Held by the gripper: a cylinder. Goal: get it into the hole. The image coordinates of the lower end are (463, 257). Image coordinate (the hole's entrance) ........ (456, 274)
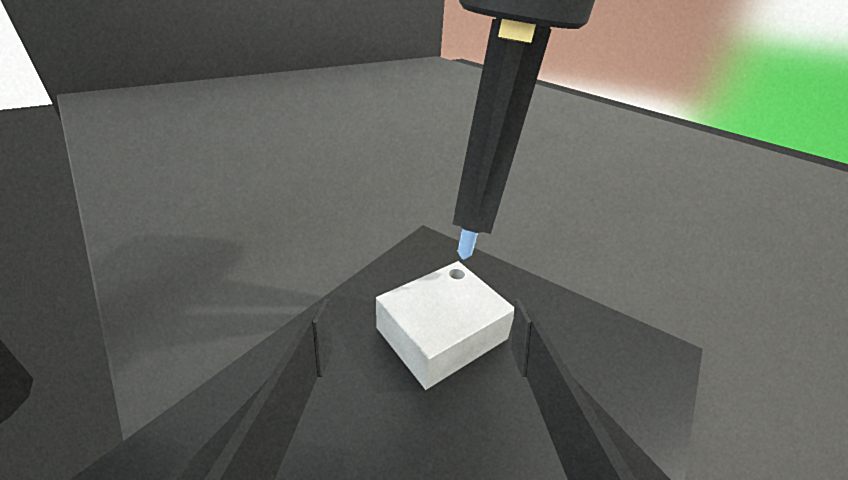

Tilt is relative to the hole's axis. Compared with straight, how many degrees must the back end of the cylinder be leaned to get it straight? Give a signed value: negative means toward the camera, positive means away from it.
+7.8°
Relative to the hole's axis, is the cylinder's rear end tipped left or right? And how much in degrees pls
Right, 3.8 degrees
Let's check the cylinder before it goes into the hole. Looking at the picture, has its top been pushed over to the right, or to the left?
Right
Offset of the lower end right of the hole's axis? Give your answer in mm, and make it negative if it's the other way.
3.0
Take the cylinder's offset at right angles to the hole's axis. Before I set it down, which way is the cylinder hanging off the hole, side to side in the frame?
Right
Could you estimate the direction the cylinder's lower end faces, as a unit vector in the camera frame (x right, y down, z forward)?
[-0.10, 0.72, 0.69]
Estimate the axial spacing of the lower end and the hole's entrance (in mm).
15.3 mm
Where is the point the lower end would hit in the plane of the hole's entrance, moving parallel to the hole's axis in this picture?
(461, 275)
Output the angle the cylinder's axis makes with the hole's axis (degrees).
8.7 degrees
